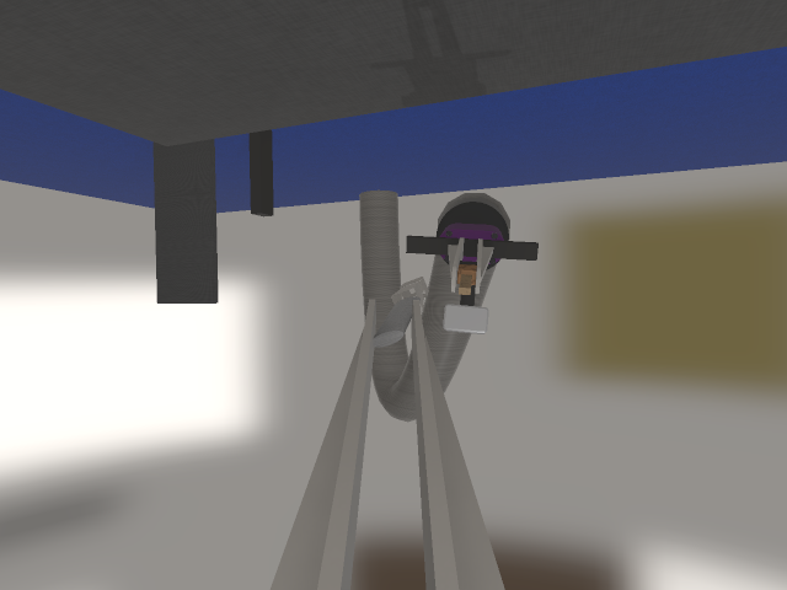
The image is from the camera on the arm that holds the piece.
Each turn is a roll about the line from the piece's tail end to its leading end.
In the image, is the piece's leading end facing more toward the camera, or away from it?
away
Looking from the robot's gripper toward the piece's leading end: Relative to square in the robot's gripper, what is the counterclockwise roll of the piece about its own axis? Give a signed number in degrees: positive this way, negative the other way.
24
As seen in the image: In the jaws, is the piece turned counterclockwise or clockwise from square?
counterclockwise
